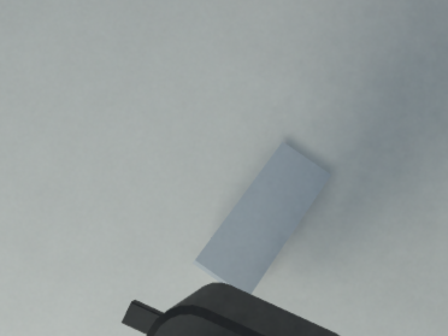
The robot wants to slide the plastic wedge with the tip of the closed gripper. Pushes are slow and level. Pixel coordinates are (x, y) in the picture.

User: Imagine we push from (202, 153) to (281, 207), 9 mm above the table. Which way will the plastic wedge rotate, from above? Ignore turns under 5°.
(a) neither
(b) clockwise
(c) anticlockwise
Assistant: b
